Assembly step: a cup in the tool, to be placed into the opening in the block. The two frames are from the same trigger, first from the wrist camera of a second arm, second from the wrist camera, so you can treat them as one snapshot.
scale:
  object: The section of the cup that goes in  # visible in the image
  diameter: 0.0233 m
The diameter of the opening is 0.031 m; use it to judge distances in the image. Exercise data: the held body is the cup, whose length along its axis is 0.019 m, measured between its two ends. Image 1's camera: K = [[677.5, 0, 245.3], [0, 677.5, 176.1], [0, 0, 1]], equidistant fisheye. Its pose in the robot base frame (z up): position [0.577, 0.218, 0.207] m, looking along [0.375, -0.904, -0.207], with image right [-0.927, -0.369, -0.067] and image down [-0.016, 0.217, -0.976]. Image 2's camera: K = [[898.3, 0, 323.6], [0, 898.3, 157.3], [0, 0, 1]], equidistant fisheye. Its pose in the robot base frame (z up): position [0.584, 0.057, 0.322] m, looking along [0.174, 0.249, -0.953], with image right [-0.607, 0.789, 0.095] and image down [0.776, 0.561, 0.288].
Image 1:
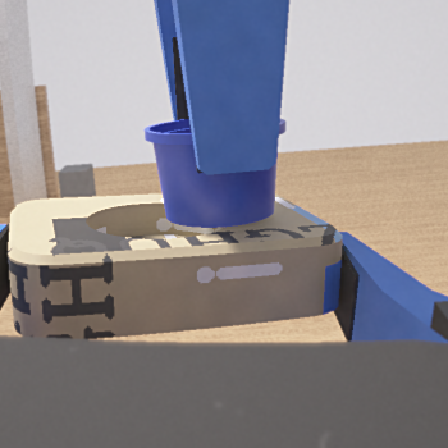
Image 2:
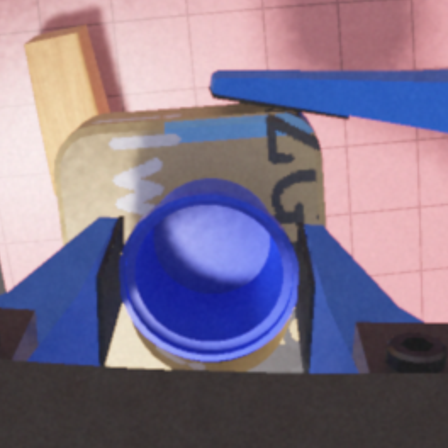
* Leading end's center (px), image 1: [220, 212]
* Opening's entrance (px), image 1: [158, 219]
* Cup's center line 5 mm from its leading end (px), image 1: [218, 190]
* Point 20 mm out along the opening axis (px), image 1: [158, 125]
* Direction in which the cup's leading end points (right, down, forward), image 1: [0.05, 0.98, 0.20]
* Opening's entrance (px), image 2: [210, 305]
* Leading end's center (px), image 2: [211, 238]
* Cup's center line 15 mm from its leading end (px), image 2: [209, 270]
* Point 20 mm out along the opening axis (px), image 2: [207, 347]
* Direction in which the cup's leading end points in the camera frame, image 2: [-0.09, -0.27, 0.96]
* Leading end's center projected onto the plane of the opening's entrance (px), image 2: [212, 237]
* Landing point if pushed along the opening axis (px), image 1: [220, 217]

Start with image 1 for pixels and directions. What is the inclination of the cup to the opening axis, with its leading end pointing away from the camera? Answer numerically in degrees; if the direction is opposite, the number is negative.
1

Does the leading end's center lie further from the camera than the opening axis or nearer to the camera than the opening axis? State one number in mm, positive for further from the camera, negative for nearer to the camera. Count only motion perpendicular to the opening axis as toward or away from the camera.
1.7

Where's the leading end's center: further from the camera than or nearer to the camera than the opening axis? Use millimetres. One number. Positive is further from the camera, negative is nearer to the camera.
1.7

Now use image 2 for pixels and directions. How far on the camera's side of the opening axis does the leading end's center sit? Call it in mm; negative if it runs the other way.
13.3

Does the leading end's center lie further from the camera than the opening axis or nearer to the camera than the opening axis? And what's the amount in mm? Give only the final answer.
Nearer, 13.3 mm
